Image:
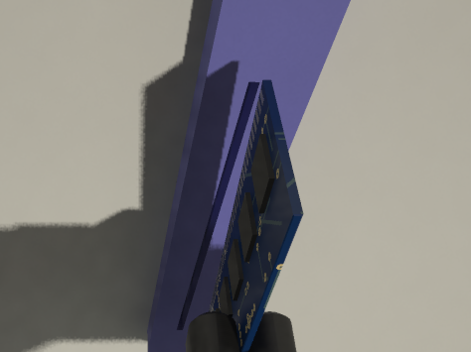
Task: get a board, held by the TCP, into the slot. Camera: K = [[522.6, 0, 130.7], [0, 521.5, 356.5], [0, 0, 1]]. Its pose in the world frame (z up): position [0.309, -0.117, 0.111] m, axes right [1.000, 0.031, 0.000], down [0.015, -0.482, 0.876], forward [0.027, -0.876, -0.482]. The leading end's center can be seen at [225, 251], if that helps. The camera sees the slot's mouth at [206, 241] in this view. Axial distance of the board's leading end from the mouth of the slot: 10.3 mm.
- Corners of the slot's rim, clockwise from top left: [246, 89], [257, 90], [183, 327], [177, 327]
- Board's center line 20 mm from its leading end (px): [234, 315]
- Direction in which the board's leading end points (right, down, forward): [-0.02, -0.88, 0.48]
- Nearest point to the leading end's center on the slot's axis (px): [209, 269]
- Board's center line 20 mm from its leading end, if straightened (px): [232, 315]
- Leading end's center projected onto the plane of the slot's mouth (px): [222, 222]
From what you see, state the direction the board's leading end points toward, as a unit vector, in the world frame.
[-0.02, 0.00, -1.00]
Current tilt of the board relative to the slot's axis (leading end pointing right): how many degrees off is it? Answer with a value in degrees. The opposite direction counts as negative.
-1.1
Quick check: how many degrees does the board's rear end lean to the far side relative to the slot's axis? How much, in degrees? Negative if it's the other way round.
0.2
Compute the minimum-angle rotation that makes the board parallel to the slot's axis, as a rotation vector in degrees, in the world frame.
[0, -1, 0]
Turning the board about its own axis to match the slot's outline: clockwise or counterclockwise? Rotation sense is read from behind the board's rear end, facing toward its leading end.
Clockwise
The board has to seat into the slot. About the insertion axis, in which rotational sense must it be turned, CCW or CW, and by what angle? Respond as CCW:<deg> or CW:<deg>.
CW:4.4
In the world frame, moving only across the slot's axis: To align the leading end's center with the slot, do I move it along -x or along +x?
-x
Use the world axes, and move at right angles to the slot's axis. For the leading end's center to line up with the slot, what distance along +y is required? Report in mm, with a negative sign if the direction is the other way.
-7.6
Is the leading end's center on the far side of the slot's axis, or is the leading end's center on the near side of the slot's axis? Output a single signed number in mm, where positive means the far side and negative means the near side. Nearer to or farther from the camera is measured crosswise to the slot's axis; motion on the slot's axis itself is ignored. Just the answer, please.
-6.7
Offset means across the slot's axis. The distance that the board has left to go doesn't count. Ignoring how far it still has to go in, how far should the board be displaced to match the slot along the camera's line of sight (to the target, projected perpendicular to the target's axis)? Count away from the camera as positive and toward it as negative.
+6.7 mm
